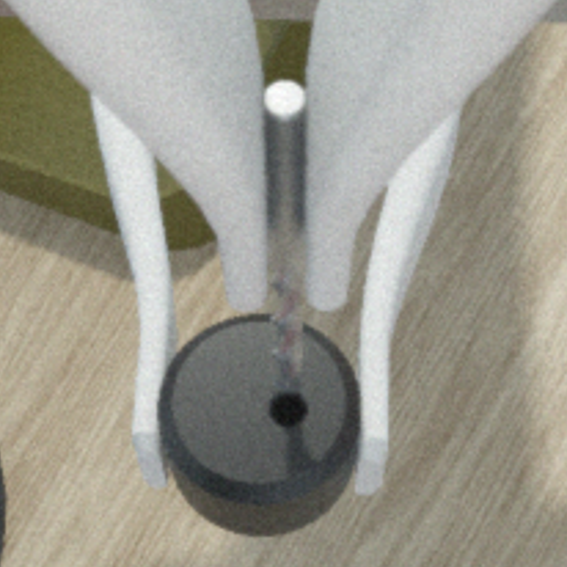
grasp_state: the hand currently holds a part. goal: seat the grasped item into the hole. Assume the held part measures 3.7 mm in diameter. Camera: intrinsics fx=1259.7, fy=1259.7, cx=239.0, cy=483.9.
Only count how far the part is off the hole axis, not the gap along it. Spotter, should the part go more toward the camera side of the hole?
Yes
